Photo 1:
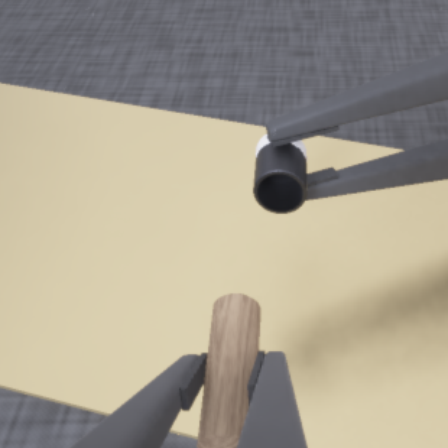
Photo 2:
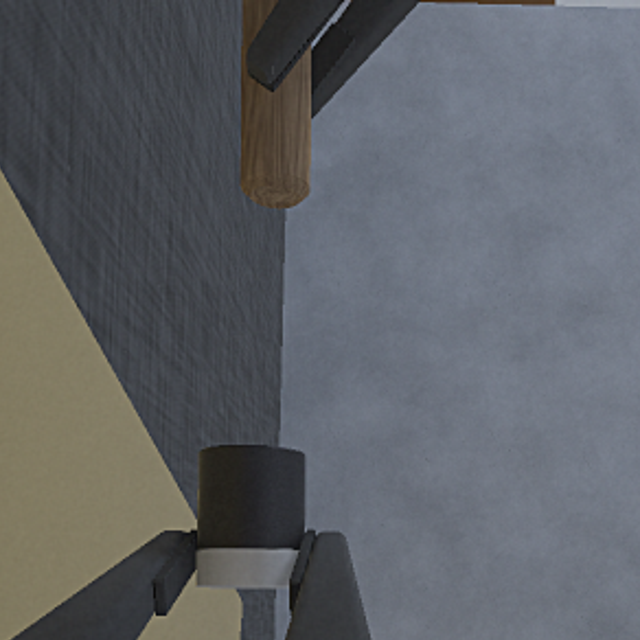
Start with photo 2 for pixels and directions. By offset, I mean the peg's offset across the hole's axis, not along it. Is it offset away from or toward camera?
Away
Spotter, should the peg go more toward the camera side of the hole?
Yes
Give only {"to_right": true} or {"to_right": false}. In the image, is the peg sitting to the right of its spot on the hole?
{"to_right": true}
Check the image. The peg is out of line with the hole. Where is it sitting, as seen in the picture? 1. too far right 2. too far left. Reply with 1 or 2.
1
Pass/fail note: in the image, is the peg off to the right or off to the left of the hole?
Off to the right
